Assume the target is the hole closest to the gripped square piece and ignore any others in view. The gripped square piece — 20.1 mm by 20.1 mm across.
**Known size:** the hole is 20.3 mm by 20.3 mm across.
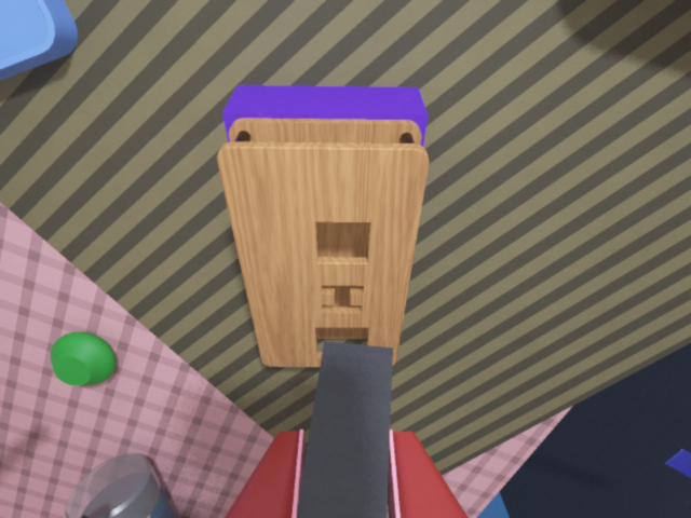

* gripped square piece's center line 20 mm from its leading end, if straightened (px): (359, 423)
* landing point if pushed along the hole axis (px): (355, 255)
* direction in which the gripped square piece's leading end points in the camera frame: [0.11, -0.76, 0.64]

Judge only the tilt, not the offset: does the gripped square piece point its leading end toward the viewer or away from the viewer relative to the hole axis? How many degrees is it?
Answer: 7 degrees toward

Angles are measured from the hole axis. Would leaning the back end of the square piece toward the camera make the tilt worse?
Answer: No
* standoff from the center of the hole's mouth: 49 mm
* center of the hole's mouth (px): (342, 244)

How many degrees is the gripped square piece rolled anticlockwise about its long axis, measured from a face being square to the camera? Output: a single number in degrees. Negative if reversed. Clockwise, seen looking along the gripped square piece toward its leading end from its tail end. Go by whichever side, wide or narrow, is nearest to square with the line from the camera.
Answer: +2

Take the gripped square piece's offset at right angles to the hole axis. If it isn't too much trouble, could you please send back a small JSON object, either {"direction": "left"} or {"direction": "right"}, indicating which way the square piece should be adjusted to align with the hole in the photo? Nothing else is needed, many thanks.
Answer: {"direction": "left"}

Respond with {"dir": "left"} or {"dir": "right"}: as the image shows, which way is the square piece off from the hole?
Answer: {"dir": "right"}
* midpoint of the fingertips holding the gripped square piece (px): (346, 445)
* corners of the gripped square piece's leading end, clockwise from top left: (324, 341), (393, 347), (388, 377), (326, 371)
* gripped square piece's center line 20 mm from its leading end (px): (351, 426)
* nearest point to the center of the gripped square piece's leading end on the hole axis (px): (341, 349)

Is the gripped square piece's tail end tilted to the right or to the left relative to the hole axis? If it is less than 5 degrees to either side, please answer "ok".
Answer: left

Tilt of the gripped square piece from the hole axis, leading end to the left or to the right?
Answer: right
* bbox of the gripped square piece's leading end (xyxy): [324, 341, 393, 377]
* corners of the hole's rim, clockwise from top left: (315, 222), (370, 223), (367, 263), (317, 263)

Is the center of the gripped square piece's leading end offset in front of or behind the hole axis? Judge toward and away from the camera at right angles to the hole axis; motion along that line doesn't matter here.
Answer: behind

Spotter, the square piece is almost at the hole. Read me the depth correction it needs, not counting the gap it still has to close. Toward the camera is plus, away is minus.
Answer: +6 mm
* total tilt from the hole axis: 10 degrees
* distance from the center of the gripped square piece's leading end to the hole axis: 8 mm
